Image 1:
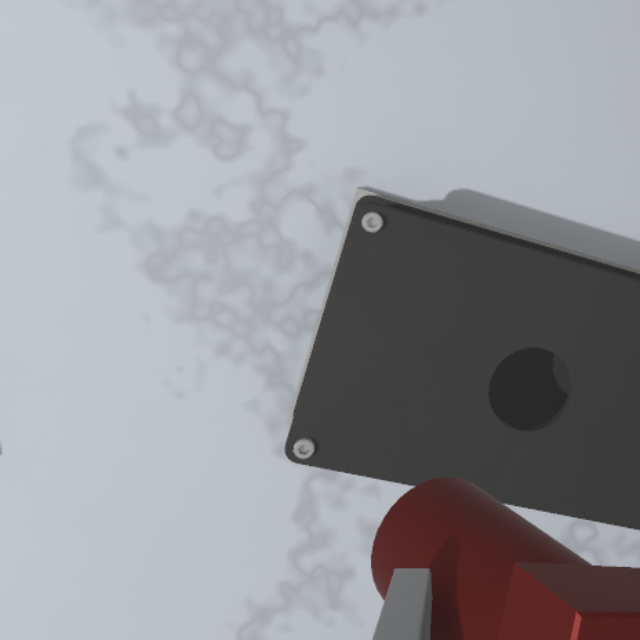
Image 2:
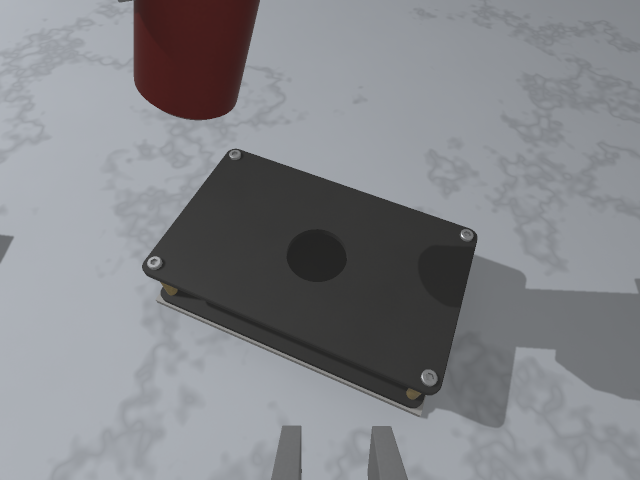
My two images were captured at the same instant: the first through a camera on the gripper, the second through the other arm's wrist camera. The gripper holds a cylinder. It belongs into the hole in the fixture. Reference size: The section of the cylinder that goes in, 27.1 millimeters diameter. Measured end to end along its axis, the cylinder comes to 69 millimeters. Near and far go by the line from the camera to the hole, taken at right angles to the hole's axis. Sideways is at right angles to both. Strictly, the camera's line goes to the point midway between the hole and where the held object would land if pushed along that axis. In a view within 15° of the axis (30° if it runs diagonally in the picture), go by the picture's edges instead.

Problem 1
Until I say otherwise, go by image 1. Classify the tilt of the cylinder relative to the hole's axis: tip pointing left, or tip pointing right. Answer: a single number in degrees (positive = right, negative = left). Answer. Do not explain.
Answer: -19
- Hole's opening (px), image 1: (531, 389)
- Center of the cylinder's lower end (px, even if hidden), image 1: (433, 542)
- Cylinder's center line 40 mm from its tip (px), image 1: (534, 637)
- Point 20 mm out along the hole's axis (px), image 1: (546, 411)
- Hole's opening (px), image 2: (317, 254)
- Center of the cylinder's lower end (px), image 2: (187, 92)
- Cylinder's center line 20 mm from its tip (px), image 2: (195, 22)
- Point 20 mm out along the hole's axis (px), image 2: (318, 229)
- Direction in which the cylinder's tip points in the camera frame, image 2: [-0.34, 0.57, 0.75]
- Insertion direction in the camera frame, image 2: [-0.04, 0.54, 0.84]
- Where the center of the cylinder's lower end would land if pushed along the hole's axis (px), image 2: (231, 247)
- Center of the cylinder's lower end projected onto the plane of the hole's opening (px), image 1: (408, 400)
